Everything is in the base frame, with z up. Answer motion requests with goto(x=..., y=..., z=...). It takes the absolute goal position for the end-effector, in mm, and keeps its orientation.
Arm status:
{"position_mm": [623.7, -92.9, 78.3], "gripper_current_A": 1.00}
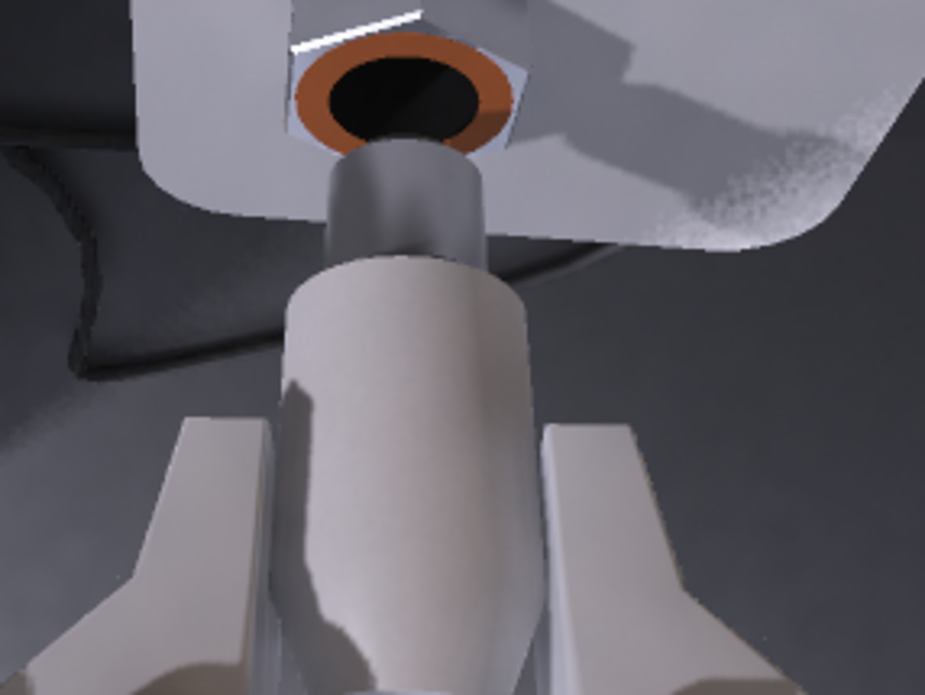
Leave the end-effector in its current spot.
goto(x=623.7, y=-92.9, z=78.3)
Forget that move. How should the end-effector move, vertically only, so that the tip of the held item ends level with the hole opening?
goto(x=623.7, y=-92.9, z=71.9)
